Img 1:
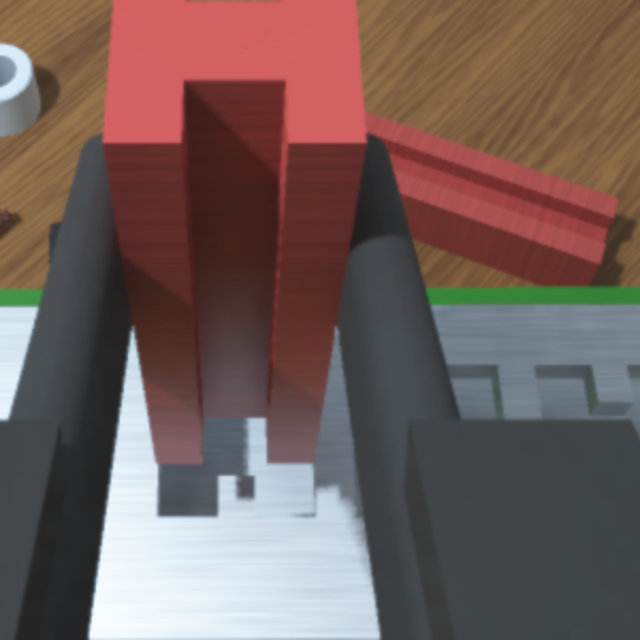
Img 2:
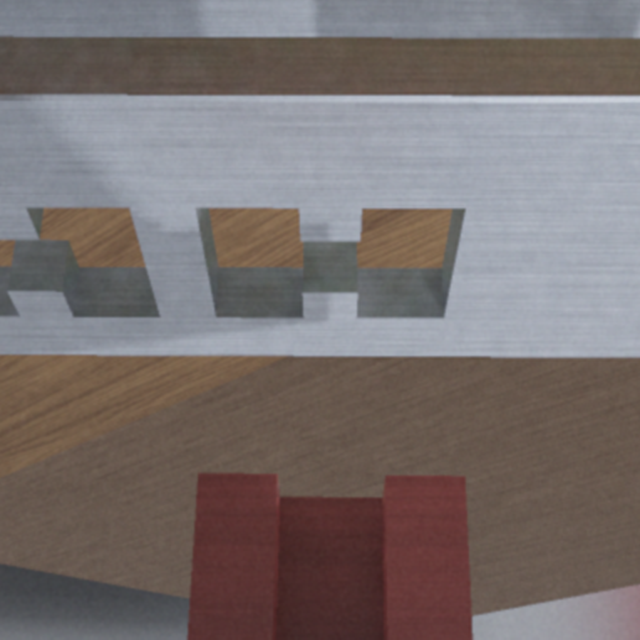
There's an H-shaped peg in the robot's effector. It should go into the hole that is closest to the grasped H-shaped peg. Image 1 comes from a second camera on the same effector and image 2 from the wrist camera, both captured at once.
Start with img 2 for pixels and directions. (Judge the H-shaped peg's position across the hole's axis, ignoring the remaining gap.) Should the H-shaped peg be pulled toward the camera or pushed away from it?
pushed
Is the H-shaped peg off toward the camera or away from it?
toward
